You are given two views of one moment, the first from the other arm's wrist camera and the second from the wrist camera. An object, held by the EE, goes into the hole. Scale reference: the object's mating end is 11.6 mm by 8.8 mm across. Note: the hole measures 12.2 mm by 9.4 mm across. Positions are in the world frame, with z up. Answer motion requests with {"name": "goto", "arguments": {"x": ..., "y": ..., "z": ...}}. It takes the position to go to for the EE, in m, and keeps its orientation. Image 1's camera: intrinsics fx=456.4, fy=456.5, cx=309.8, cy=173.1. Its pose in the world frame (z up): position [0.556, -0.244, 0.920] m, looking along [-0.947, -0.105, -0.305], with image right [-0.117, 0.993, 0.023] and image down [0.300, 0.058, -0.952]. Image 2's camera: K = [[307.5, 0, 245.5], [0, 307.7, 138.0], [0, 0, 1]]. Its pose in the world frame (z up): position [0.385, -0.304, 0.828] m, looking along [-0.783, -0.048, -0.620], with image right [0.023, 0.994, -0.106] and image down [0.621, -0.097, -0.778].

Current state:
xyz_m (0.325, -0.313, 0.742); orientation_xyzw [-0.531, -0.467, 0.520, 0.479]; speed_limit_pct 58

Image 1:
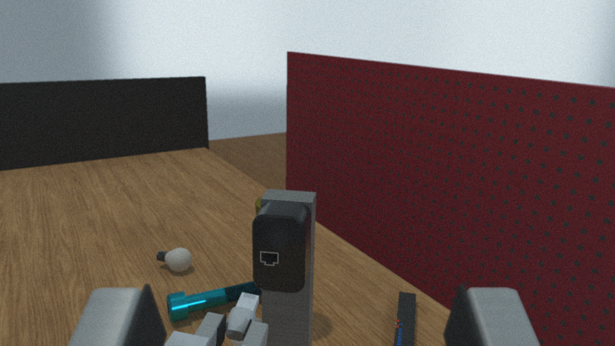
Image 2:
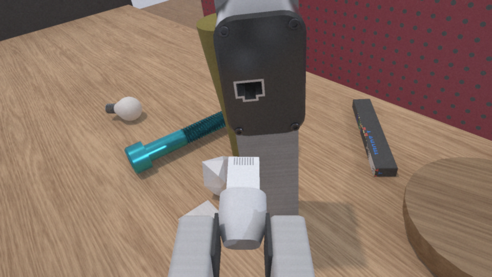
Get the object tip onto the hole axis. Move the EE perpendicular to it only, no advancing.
{"name": "goto", "arguments": {"x": 0.325, "y": -0.310, "z": 0.750}}
